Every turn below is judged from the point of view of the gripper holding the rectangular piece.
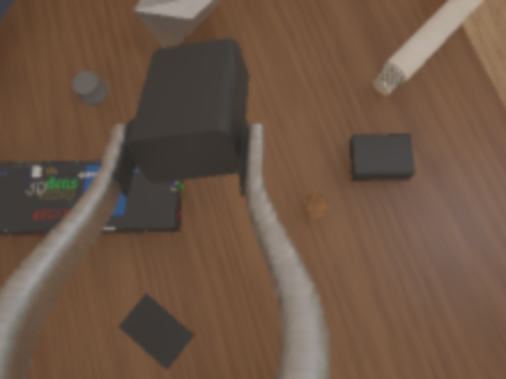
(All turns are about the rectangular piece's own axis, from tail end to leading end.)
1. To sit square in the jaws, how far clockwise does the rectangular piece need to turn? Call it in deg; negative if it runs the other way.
11
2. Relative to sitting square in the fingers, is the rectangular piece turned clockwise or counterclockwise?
Counterclockwise
